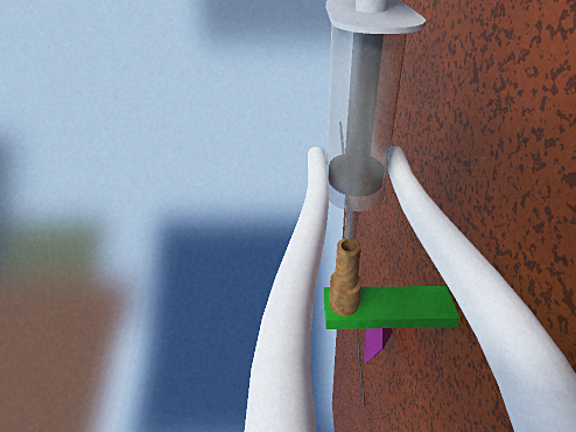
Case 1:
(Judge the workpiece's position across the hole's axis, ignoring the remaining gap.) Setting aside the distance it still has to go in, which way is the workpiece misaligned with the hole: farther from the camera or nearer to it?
Farther
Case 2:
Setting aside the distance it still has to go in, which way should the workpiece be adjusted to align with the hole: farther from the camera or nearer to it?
Nearer
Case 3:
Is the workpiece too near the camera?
No
